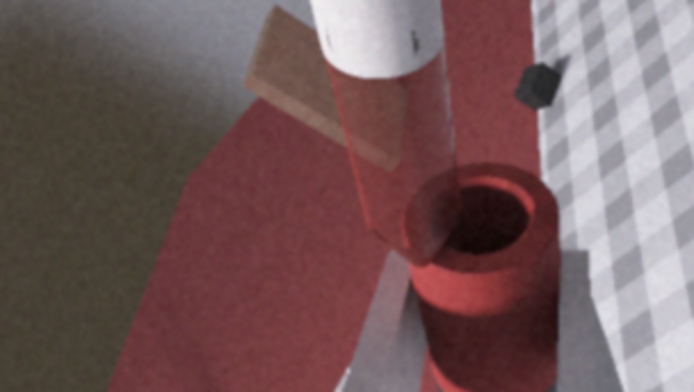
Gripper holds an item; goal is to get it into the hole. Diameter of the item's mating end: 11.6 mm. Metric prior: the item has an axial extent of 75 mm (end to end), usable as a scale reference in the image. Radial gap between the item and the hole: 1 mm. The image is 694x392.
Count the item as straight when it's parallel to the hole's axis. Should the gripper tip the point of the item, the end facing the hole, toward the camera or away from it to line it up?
Toward the camera
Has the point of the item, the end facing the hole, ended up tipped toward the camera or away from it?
Away from it
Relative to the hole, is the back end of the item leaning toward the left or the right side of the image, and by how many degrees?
Toward the right side, 2 degrees
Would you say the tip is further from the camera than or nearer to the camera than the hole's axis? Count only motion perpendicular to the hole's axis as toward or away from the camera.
nearer
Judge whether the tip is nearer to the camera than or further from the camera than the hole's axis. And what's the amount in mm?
7 mm nearer
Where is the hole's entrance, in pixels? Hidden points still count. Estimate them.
(480, 214)
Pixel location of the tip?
(421, 259)
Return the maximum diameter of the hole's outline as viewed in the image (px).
98
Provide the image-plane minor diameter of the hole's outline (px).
70
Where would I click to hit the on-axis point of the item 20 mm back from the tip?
(403, 155)
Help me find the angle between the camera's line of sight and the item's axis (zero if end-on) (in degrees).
37
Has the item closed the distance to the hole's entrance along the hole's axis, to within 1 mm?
yes
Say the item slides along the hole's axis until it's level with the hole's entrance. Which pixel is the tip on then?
(421, 260)
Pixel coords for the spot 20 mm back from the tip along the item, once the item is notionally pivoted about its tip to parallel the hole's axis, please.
(397, 146)
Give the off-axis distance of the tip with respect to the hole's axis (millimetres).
11
